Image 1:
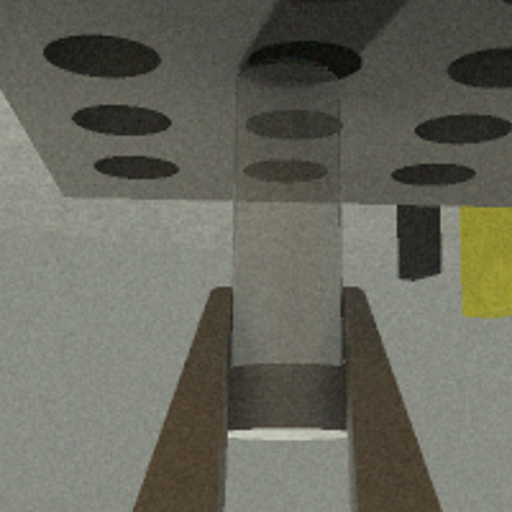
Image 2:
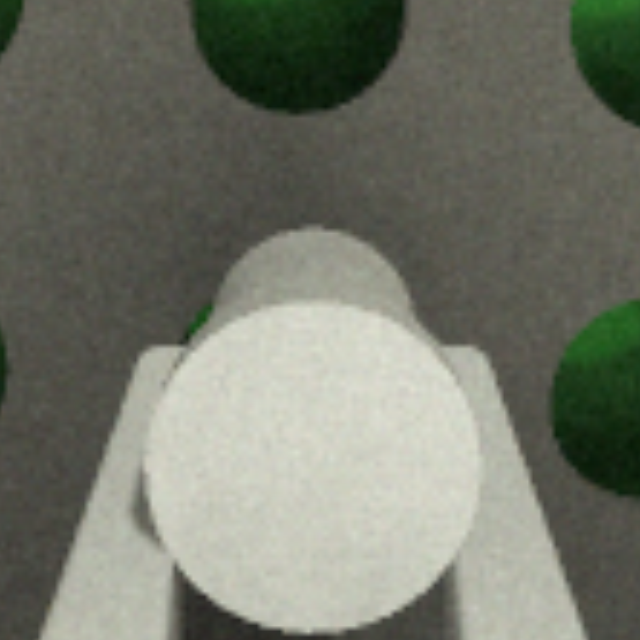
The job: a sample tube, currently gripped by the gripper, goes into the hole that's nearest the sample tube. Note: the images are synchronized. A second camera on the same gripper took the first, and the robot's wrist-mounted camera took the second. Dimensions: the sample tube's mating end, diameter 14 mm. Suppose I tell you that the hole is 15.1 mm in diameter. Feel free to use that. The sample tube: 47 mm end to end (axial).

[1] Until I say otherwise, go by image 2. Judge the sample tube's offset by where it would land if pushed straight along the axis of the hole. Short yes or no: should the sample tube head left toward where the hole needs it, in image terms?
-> Yes
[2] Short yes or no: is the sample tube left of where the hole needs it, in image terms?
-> No
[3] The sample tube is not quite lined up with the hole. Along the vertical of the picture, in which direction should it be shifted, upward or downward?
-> Downward
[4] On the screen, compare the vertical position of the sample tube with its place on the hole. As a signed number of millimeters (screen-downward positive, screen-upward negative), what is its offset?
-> -4.2 mm
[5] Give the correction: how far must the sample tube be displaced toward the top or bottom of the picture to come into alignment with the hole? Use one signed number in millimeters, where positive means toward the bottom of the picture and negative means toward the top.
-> +4.2 mm
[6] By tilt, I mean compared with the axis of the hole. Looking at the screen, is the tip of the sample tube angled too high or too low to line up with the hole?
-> Too high
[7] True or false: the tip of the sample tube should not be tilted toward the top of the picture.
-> True
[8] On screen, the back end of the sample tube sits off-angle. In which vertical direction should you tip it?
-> Up
